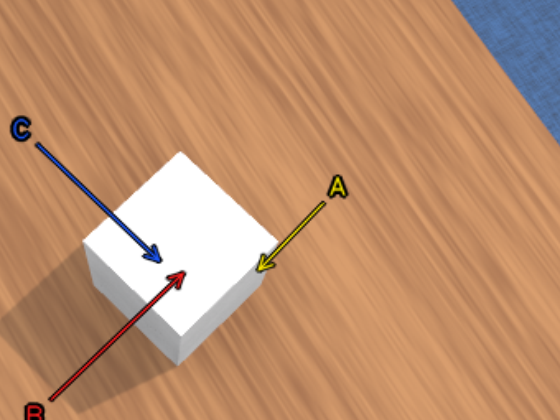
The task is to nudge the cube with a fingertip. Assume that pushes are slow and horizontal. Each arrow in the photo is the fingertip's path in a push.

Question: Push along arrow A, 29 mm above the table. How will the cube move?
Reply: It slides, and turns clockwise by about 25° (seen from above).
